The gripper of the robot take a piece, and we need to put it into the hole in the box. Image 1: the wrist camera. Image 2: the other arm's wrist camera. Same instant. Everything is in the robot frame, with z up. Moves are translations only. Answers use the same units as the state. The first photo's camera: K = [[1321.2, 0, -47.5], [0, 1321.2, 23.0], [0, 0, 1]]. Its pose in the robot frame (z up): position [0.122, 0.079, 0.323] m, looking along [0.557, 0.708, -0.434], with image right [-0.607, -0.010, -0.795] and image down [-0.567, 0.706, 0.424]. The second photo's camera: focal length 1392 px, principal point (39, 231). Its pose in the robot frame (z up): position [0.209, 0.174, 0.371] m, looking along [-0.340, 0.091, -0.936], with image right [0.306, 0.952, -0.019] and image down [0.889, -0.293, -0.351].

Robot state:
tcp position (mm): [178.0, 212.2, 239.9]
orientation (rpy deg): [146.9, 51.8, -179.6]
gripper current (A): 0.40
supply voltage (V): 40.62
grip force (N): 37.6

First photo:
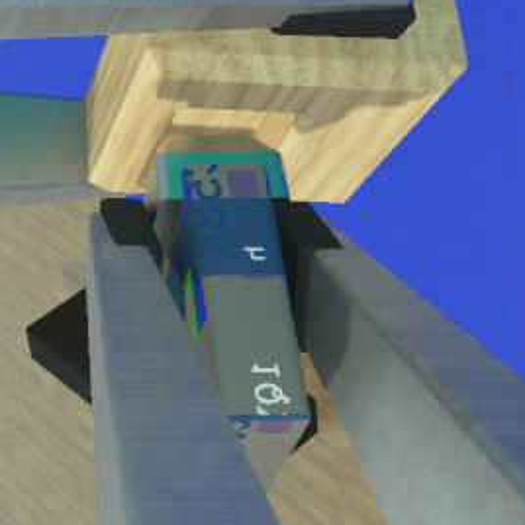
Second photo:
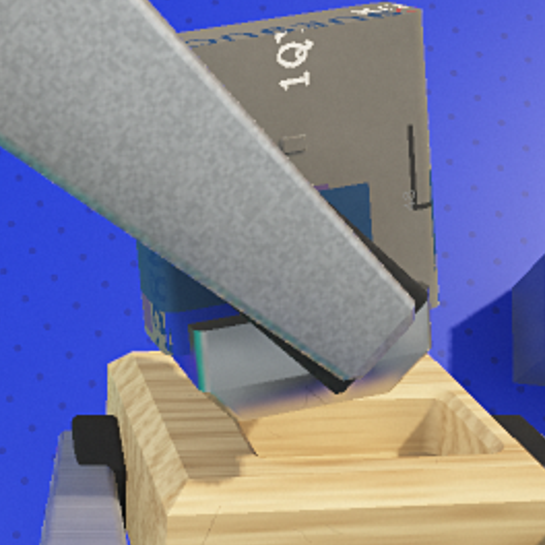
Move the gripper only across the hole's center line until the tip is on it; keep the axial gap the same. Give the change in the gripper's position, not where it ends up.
[-1.0, 8.5, -5.0]
